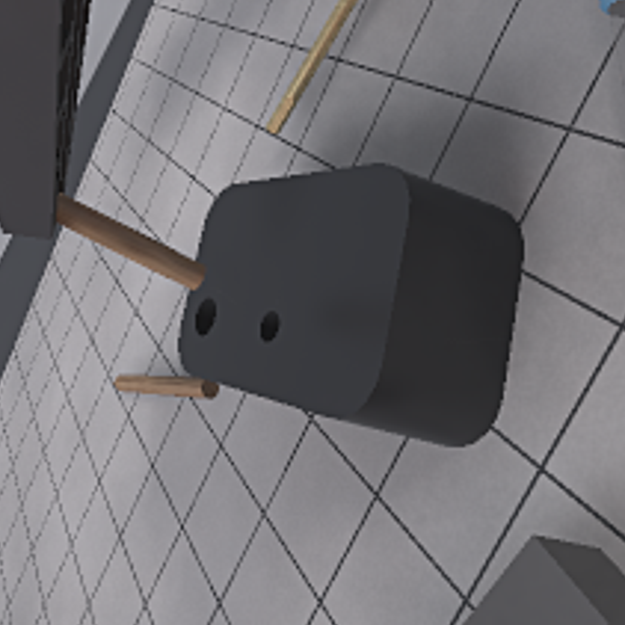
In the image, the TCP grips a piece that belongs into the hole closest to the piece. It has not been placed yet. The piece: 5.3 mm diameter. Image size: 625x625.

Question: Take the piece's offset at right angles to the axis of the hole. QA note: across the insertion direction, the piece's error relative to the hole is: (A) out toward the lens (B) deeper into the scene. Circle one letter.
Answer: B
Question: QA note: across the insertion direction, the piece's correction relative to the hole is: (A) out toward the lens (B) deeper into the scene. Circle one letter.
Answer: A
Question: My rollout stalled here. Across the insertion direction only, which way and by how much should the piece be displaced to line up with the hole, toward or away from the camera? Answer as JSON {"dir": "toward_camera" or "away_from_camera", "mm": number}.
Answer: {"dir": "toward_camera", "mm": 3.6}
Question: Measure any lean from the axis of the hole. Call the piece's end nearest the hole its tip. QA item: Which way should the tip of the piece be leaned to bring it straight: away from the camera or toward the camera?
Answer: The tip should be leaned 7° away from the camera.
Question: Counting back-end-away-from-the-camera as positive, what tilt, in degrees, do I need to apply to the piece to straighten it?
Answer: -7 degrees
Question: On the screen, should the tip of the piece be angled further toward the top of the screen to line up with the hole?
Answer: Yes
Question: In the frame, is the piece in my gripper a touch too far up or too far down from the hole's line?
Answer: up
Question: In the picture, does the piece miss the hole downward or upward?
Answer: It misses upward in the picture.
